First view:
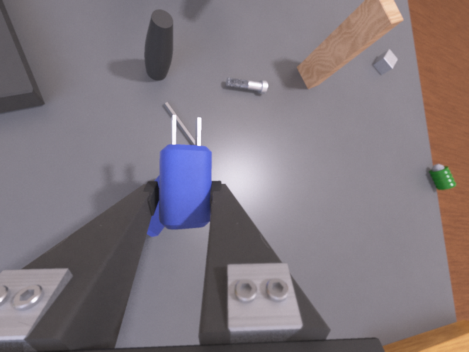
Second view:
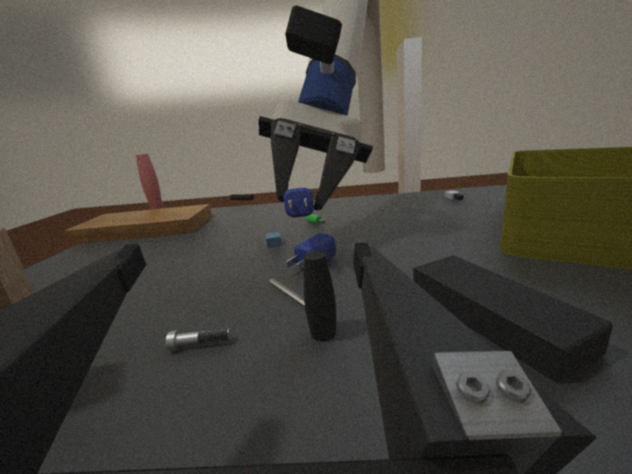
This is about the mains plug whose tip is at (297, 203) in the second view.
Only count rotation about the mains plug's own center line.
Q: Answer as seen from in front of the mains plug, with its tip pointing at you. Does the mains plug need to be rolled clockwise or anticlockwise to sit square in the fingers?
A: Clockwise
